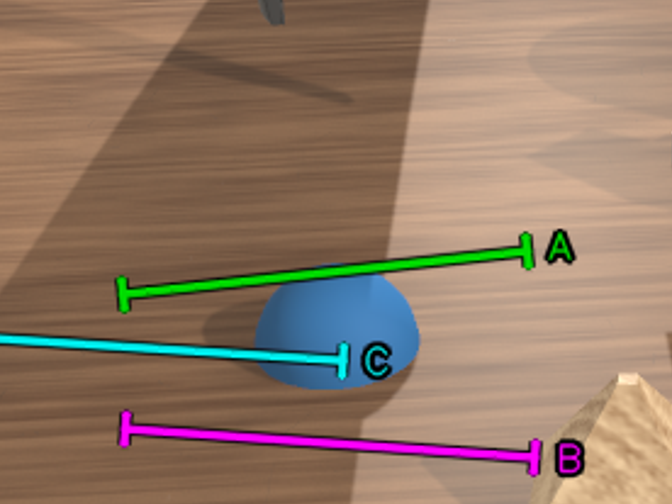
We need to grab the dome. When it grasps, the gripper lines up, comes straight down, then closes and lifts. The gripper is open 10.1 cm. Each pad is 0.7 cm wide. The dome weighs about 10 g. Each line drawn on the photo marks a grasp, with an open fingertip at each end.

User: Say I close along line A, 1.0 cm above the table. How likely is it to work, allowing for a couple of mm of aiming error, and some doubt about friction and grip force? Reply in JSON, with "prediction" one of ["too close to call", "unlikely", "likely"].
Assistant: {"prediction": "unlikely"}
